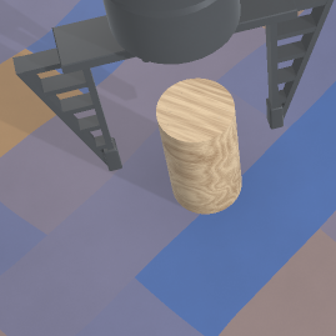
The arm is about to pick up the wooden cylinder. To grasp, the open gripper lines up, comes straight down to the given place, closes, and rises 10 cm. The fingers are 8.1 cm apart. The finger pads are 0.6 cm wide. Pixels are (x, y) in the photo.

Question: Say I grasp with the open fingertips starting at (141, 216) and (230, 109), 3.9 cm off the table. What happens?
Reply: It's held firmly, and lifts cleanly.
